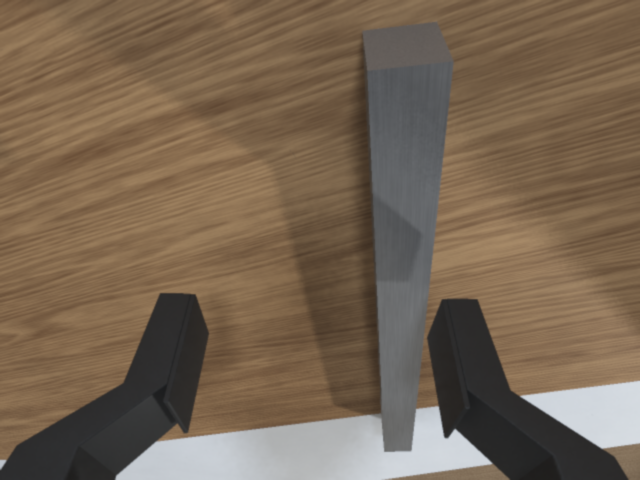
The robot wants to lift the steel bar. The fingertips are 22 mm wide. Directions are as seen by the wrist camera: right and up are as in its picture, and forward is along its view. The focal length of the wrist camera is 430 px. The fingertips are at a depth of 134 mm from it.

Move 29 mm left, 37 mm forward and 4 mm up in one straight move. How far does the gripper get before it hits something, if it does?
About 19 mm

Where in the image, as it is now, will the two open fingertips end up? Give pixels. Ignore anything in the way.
[154, 287] and [336, 290]

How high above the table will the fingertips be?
3 mm

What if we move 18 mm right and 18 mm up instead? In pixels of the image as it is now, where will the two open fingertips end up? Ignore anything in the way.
[261, 257] and [491, 261]

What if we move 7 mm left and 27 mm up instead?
[179, 228] and [410, 232]

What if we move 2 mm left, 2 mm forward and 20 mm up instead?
[199, 248] and [426, 253]

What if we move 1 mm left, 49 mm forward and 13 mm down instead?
[232, 324] and [400, 328]
